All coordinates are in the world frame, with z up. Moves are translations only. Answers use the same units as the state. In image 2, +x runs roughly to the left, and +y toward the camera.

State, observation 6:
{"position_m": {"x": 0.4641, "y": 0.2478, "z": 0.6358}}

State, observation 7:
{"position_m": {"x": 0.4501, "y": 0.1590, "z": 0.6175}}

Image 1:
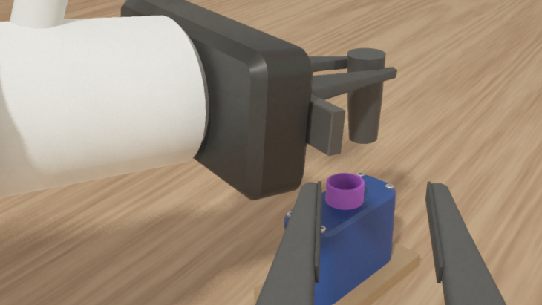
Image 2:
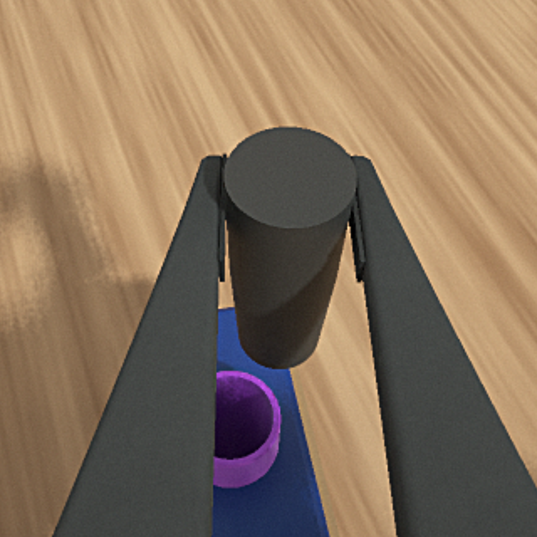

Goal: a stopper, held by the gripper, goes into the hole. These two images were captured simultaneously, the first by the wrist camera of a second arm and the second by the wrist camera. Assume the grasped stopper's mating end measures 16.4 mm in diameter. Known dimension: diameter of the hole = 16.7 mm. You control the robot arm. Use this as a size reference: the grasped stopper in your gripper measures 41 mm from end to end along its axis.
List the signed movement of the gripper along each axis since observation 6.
{"x": -0.0140, "y": -0.0888, "z": -0.0183}
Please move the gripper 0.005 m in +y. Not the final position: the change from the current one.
{"x": 0.0000, "y": 0.0050, "z": 0.0000}
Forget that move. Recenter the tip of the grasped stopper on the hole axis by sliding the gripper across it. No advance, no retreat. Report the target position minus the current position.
{"x": 0.0084, "y": 0.0032, "z": 0.0000}
